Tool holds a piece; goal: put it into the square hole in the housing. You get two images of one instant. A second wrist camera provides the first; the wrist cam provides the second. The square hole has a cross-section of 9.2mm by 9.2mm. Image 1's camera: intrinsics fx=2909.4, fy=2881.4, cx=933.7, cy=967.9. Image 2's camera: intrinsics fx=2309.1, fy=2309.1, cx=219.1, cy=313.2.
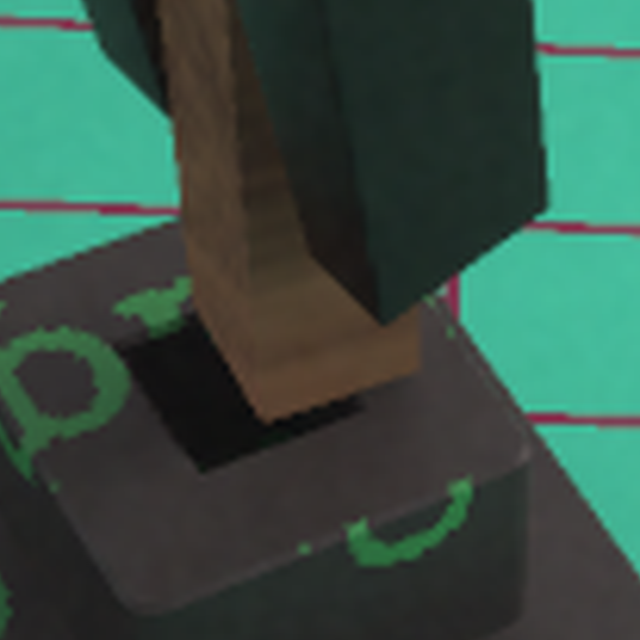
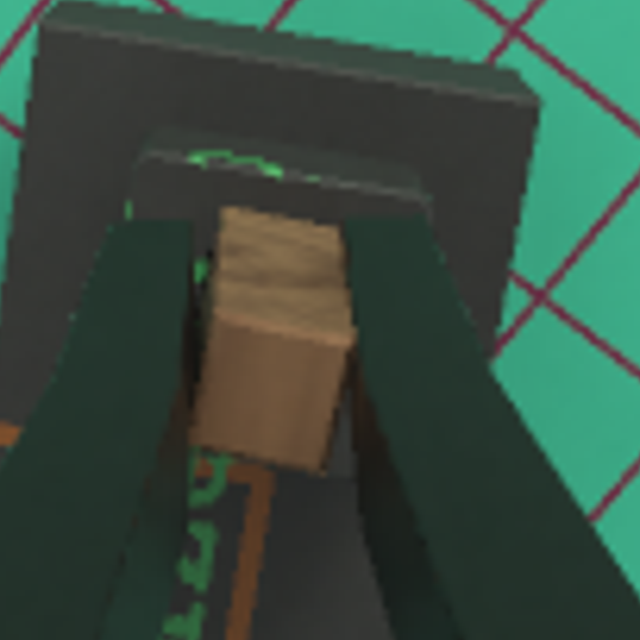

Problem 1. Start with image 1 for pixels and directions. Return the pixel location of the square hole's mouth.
[239, 376]
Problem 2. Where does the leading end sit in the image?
[306, 343]
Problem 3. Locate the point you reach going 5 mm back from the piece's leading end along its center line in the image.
[302, 279]
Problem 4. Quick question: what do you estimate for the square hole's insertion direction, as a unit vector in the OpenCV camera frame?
[-0.14, 0.47, 0.87]
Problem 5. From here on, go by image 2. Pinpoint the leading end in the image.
[268, 272]
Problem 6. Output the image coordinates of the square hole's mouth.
[261, 320]
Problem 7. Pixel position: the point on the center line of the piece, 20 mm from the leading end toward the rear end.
[269, 332]
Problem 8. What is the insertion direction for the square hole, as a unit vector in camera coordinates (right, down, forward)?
[0.02, -0.22, 0.97]
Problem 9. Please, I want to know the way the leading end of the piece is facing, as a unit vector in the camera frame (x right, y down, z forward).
[0.02, -0.22, 0.98]
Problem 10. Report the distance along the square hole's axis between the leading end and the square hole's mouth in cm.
0.1 cm
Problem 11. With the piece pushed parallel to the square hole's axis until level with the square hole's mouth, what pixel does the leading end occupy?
[268, 270]
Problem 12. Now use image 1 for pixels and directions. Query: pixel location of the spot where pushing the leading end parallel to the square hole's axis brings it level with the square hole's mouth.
[307, 349]
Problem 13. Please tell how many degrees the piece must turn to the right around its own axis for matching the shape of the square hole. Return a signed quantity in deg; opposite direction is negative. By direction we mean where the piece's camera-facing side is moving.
3
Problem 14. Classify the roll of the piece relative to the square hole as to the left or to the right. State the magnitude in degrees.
left, 3°
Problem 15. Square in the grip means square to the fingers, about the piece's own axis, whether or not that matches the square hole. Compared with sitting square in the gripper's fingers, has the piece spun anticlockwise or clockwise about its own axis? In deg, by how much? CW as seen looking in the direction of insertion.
clockwise, 13°
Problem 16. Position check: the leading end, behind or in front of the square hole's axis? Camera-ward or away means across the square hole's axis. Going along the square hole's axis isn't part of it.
behind
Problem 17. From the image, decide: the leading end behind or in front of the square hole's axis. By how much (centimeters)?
behind, 0.2 cm
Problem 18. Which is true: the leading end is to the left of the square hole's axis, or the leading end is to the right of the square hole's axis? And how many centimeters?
right, 0.4 cm
